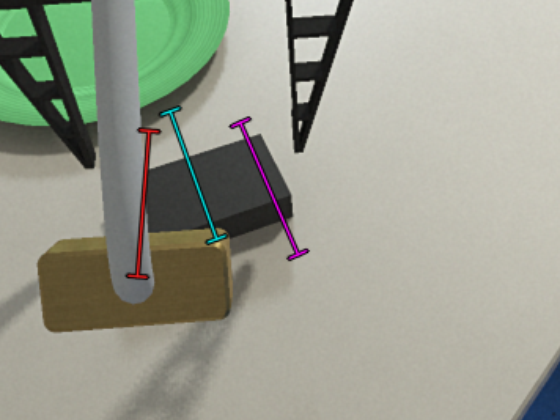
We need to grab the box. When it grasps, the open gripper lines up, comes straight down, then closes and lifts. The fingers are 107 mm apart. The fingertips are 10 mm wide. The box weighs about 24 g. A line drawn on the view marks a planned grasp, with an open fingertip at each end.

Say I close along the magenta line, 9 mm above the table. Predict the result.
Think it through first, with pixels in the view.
Open fingertips: [240, 122] and [298, 254]
Way in: clear.
The fingers overlap it by 12 mm from their tips.
Width at the pads: 50 mm
Once gripped, the pads press on it head-on.
Weight: about 24 g
Center of mass: [206, 197], 36 mm horizontally from the middle of where it's gripped
The pads can hold that.
Answer: It's held firmly, and lifts cleanly.
